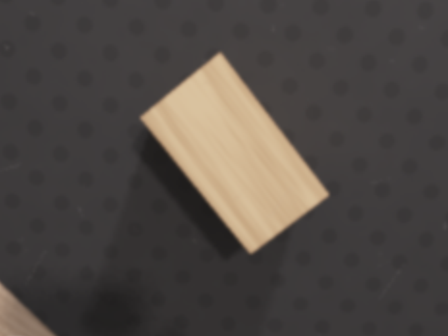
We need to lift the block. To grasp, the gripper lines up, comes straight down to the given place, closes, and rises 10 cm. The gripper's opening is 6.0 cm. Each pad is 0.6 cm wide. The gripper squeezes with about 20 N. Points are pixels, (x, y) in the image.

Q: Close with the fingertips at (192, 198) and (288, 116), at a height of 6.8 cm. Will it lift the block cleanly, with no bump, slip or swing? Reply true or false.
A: false
